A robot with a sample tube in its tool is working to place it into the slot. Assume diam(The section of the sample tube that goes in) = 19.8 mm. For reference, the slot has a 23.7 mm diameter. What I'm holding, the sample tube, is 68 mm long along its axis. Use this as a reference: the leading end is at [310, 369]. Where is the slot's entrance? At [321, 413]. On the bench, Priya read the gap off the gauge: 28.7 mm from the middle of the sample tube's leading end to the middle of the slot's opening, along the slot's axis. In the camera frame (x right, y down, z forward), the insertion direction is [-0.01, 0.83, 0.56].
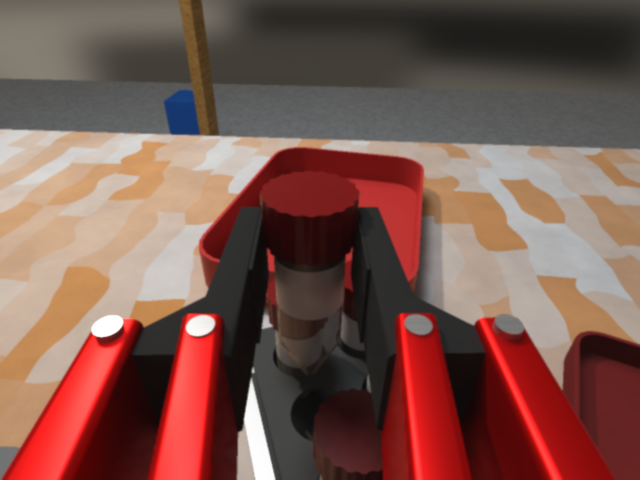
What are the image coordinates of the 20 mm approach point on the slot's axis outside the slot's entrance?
[321, 380]
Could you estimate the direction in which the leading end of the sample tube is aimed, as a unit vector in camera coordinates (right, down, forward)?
[-0.01, 0.83, 0.56]
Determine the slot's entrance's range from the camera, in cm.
16.9 cm
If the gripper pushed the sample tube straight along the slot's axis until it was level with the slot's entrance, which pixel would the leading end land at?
[310, 417]
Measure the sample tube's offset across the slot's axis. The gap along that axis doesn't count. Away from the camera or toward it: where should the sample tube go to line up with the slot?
Away from it
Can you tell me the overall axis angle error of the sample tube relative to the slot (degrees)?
0°
